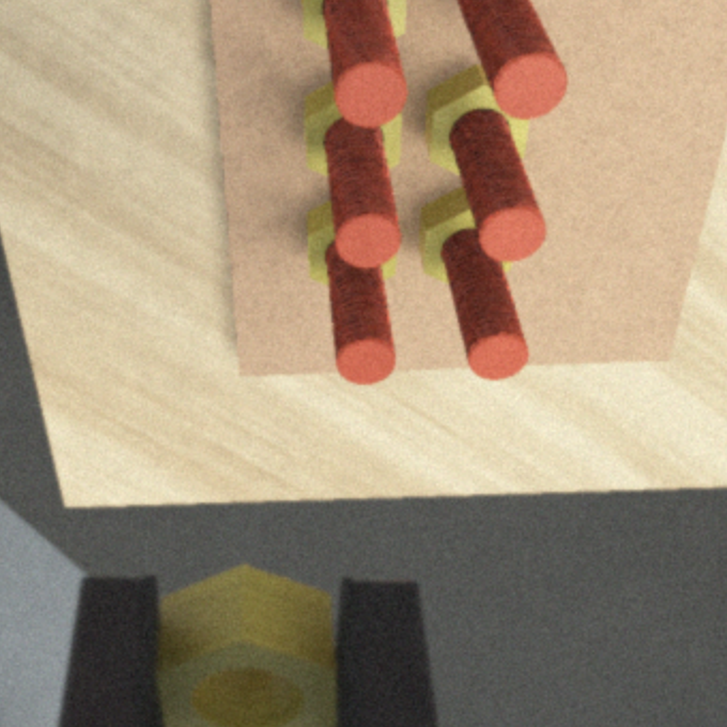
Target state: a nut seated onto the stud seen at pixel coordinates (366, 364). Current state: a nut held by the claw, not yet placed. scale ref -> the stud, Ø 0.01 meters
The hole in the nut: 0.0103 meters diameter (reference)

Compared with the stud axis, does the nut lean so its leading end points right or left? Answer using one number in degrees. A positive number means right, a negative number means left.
0
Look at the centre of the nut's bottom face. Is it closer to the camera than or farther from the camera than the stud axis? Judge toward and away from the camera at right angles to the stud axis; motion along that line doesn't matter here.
Closer
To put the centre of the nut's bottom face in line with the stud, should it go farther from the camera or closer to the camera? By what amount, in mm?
27.3 mm farther
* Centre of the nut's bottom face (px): (248, 623)
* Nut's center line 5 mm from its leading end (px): (248, 667)
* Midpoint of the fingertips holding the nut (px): (248, 651)
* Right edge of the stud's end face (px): (395, 362)
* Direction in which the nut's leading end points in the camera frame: [0.02, -0.63, 0.78]
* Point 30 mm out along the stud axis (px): (383, 503)
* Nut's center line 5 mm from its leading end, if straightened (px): (248, 667)
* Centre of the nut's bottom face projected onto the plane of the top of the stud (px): (250, 230)
